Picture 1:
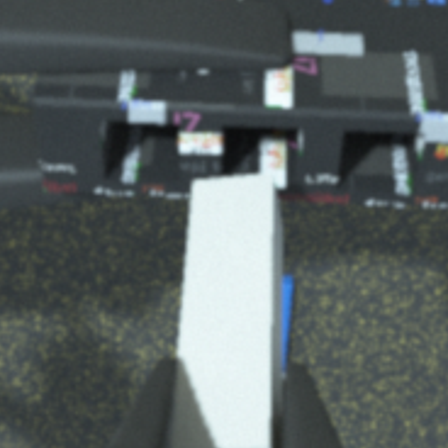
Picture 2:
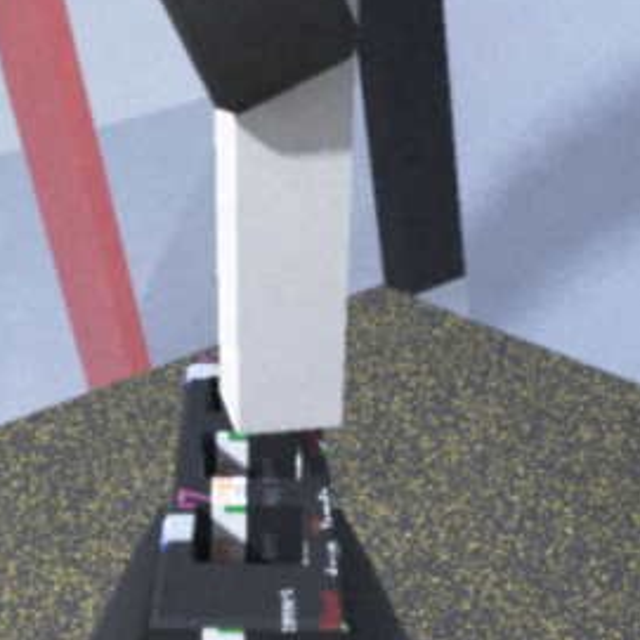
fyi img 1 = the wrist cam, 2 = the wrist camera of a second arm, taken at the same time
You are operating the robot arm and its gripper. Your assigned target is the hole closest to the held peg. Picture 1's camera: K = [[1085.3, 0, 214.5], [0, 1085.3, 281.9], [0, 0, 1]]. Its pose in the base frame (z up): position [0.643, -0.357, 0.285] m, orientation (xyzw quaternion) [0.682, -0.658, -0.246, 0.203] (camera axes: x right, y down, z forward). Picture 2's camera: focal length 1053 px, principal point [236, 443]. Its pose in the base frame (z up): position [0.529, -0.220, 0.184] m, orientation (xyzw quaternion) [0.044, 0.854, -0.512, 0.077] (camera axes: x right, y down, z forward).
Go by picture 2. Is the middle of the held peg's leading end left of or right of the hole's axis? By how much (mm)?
4.1 mm right
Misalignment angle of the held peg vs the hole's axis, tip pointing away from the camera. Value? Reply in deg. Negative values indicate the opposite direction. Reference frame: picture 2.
0
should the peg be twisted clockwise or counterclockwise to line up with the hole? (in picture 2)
clockwise
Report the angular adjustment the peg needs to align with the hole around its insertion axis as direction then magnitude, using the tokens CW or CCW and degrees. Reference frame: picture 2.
CW 11
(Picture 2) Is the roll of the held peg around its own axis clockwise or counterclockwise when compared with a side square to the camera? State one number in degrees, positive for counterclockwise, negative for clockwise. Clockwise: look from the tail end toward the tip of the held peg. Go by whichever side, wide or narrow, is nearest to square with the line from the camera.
+12
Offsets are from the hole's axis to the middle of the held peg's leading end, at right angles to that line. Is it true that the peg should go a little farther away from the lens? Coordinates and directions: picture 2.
Yes
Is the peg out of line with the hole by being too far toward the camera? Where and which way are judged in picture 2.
Yes
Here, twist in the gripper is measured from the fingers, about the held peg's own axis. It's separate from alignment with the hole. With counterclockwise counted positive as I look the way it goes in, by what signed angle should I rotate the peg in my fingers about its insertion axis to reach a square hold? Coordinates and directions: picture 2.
-11°
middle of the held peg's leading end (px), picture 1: [239, 206]
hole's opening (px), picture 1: [260, 157]
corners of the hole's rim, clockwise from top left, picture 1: [221, 124], [302, 128], [296, 188], [219, 185]
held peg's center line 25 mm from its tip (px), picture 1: [234, 309]
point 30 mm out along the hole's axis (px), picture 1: [257, 276]
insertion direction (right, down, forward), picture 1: [0.04, -0.74, 0.68]
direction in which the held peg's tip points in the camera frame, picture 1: [0.05, -0.73, 0.69]
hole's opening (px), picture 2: [250, 454]
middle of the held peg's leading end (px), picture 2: [279, 408]
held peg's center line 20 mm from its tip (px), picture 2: [280, 269]
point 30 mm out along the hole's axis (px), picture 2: [252, 255]
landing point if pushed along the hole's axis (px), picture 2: [277, 465]
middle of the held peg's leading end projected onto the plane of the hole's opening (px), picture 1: [240, 173]
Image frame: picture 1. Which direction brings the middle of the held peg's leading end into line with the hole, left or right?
right
